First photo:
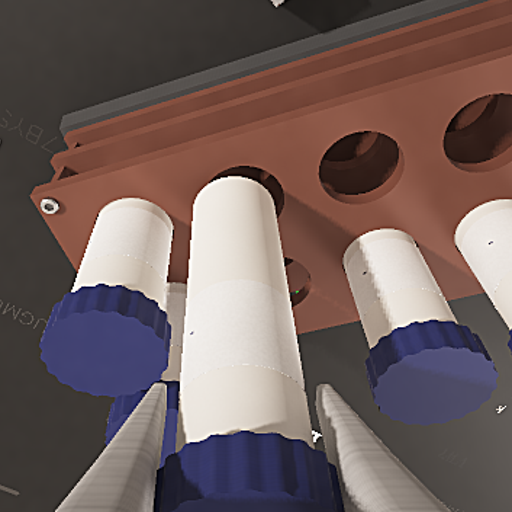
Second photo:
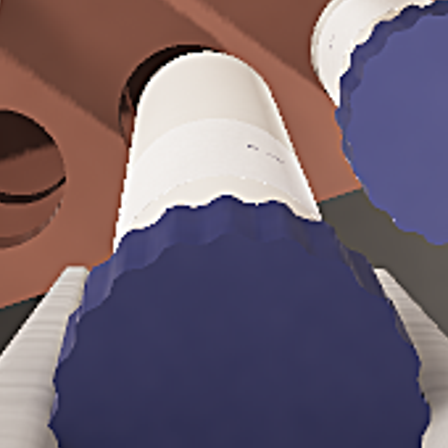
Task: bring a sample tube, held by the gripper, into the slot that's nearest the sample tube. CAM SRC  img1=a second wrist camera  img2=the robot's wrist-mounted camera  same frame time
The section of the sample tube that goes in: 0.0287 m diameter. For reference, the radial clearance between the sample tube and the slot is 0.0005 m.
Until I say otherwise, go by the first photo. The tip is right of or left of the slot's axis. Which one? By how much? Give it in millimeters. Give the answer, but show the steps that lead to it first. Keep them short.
Tip at (233, 209), slot at (243, 201)
Gap along the axis ≈ 4.9 mm
Pushed straight in, it lands at (233, 201)
Its miss has a component of 10.0 px left
Scale that way ≈ 2.75 px/mm
Offset = 10.0 / 2.75 = 3.6 mm
Final answer: left, 3.6 mm
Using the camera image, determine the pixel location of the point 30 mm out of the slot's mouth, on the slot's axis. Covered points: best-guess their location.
(247, 255)
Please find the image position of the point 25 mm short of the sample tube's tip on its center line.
(236, 256)
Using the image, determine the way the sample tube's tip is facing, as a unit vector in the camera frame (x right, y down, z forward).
[0.00, -0.50, 0.86]
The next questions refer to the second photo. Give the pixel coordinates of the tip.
(206, 120)
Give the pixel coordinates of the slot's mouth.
(188, 114)
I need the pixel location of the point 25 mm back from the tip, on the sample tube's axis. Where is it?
(210, 159)
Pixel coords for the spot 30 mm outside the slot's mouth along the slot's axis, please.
(190, 161)
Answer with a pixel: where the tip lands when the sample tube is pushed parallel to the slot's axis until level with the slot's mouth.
(205, 113)
